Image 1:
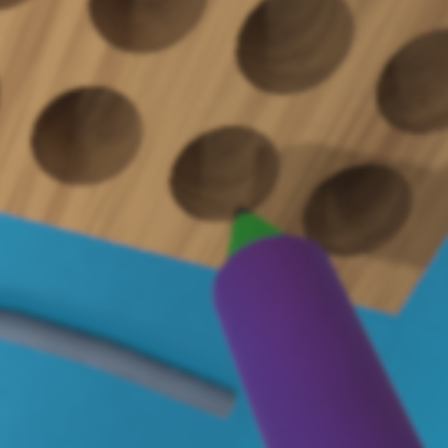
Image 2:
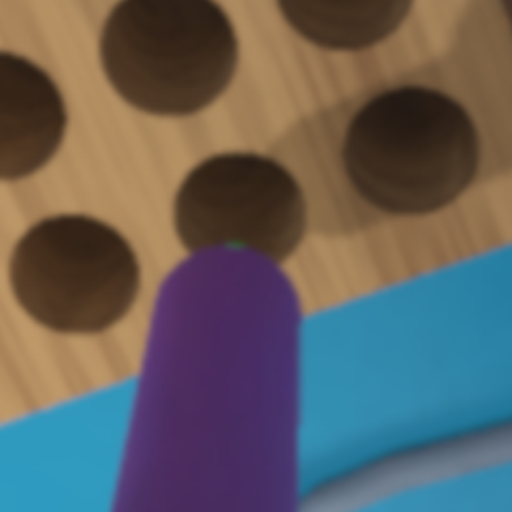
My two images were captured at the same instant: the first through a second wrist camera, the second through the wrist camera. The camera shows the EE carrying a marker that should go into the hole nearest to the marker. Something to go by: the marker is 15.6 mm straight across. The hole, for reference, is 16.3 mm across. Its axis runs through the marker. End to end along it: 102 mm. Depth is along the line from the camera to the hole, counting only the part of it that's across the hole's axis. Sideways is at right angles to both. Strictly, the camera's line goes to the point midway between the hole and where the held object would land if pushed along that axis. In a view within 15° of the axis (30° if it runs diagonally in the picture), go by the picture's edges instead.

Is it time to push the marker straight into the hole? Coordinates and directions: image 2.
Yes. It's lined up and straight, so slide it straight in.
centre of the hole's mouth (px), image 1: (224,175)
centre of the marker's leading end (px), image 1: (240,210)
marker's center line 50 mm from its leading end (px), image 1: (339,441)
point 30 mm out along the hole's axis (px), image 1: (274,290)
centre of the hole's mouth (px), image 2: (239,214)
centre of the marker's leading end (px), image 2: (235,246)
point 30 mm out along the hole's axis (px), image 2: (228,319)
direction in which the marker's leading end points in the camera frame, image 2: [0.03, -0.38, 0.92]
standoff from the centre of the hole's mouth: 0.0102 m
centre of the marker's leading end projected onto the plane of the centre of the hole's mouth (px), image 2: (239,214)
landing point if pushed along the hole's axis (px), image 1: (224,174)
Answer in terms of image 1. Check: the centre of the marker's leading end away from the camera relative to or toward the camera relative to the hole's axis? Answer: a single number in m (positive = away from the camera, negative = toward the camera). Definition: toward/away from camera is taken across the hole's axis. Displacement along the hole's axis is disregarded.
-0.0001
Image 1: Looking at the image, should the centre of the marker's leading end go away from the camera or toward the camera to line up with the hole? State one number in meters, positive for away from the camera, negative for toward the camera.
0.0001
